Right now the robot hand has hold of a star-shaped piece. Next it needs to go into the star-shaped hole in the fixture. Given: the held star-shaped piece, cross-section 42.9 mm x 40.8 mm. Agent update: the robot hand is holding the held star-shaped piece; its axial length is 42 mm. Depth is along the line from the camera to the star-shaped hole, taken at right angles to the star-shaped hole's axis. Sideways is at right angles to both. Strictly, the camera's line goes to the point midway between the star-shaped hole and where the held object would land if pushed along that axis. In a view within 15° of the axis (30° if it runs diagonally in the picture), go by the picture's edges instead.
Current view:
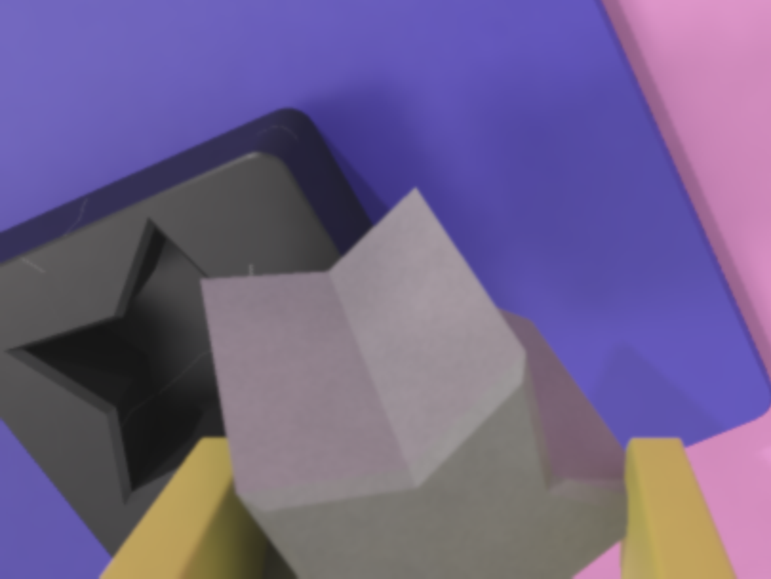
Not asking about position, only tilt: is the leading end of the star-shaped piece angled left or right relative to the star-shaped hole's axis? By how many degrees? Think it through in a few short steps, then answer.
Leading end at x=361, y=345
30 mm back along its center line: x=421, y=493
If it were straight, that would be at x=316, y=510
The difference has a component of 92.3 px right
At about 9.81 px/mm, that's 92.3 / 9.81 = 9.4 mm
Its rear end leans asin(9.4 / 30) = 18° that way, so its leading end points left
=> left, 18°
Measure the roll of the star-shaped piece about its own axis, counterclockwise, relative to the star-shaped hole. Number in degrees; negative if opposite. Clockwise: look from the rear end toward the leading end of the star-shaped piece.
-26
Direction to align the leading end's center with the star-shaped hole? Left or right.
left
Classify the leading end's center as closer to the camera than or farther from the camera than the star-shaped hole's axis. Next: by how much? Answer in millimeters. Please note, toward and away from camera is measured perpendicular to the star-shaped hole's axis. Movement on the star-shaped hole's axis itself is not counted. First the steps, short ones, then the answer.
Leading end at x=361, y=345, star-shaped hole at x=193, y=377
Gap along the axis ≈ 10.9 mm
Pushed straight in, it lands at x=373, y=302
Its miss has a component of 129.3 px closer to the camera
Scale that way ≈ 6.25 px/mm
Offset = 129.3 / 6.25 = 20.7 mm
=> closer, 20.7 mm
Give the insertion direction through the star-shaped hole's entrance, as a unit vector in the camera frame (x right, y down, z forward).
[-0.07, -0.35, 0.93]
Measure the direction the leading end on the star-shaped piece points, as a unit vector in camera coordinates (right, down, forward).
[-0.41, -0.32, 0.85]
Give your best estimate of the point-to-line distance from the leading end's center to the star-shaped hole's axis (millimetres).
27.9 mm
